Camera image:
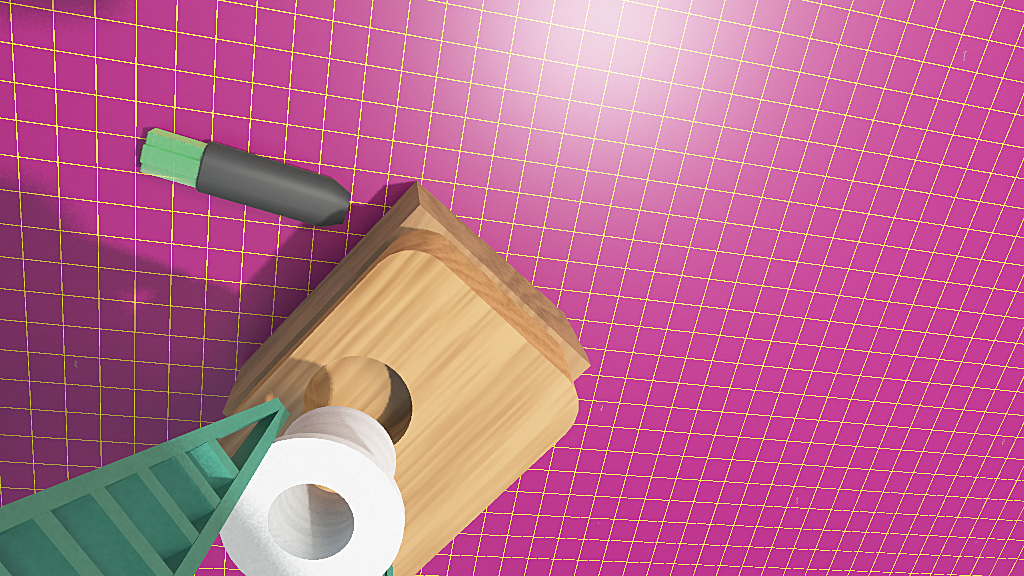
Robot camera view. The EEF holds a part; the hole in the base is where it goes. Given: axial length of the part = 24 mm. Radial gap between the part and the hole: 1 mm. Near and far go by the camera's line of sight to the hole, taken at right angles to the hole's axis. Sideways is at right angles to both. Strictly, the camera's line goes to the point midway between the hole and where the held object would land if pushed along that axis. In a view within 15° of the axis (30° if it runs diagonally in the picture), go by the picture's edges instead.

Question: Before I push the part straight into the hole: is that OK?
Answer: Yes. It's lined up and straight, so guide it straight in.
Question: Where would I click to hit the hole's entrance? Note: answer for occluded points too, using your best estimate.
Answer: (357, 407)
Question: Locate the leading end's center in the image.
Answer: (337, 459)
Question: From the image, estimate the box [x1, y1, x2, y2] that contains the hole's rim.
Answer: [303, 356, 412, 456]
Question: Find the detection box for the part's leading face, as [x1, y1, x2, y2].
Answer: [278, 406, 395, 511]
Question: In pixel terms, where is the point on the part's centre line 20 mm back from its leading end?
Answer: (315, 511)
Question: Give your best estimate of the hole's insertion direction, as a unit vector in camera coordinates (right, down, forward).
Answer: [-0.03, -0.25, 0.97]
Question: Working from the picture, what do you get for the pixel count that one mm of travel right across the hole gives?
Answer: 4.0
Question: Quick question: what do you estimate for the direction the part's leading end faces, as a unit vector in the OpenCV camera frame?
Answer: [-0.03, -0.25, 0.97]
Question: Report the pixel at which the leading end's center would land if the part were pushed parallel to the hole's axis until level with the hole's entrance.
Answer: (359, 409)
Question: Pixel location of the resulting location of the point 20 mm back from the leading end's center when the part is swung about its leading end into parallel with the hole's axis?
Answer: (315, 511)
